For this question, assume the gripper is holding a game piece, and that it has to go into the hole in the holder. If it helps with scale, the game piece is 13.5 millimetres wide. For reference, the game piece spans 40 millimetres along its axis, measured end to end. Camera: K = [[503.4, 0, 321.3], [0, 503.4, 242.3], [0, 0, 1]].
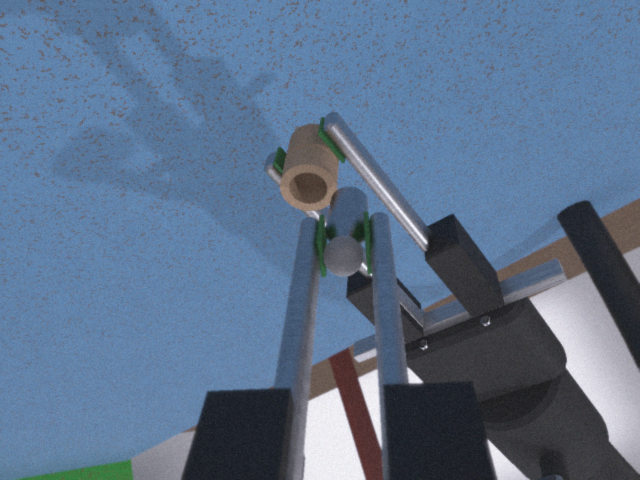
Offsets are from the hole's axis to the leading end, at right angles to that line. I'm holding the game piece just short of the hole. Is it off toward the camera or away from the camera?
It's off toward the camera.

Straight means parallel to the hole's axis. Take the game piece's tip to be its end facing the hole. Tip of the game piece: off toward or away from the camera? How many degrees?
Away, 9°

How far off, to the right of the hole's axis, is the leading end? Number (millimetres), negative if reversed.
15.4

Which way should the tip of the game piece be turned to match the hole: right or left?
Left

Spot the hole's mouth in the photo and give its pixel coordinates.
[308, 188]

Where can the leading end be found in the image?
[349, 202]

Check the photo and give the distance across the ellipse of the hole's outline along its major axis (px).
38

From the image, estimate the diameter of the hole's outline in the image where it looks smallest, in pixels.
31

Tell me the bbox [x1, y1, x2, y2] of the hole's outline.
[289, 172, 327, 203]

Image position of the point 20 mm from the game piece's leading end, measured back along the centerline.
[346, 232]

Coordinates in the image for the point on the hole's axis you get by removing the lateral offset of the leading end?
[306, 204]

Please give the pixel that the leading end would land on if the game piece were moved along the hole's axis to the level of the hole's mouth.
[350, 186]

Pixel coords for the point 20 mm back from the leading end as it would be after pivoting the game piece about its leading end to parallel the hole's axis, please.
[348, 240]

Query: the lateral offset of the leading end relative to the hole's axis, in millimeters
15.6
